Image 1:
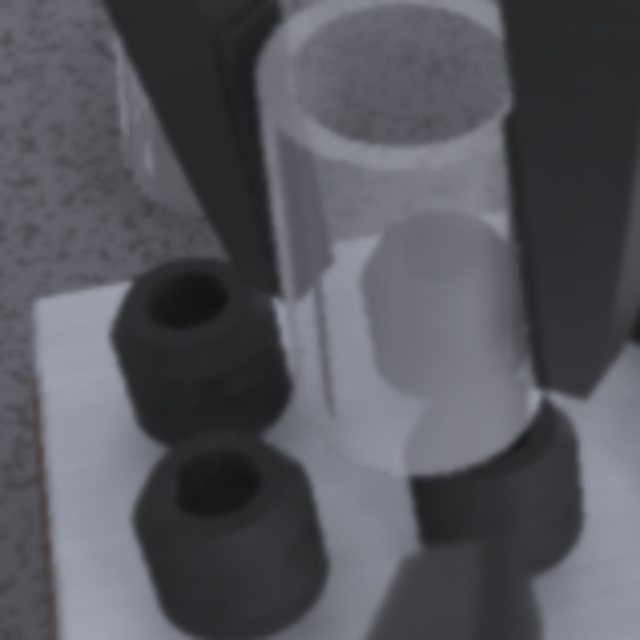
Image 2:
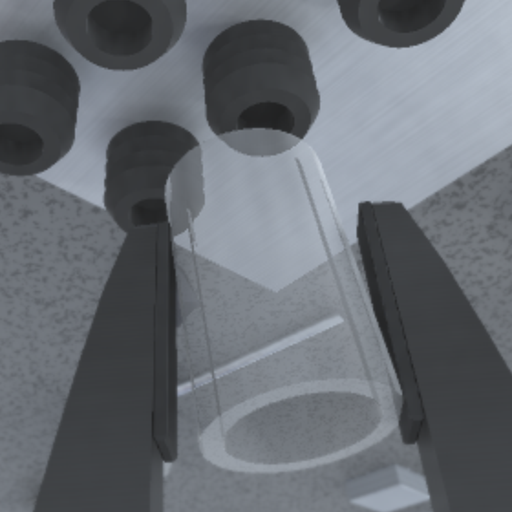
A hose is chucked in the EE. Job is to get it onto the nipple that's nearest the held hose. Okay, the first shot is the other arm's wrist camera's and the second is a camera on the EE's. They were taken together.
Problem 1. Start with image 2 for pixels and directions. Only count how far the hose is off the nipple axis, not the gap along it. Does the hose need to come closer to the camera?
Yes.
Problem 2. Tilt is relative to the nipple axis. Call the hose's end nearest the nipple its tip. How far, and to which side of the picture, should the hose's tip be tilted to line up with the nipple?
5.1° to the right
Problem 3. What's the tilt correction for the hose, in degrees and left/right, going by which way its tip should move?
5.1° right
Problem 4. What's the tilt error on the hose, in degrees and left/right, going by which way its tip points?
5.1° left
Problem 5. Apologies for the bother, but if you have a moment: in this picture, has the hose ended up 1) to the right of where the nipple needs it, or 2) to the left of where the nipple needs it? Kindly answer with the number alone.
2
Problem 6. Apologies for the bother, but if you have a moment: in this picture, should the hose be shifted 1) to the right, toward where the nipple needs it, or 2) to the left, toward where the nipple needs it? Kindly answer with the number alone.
1
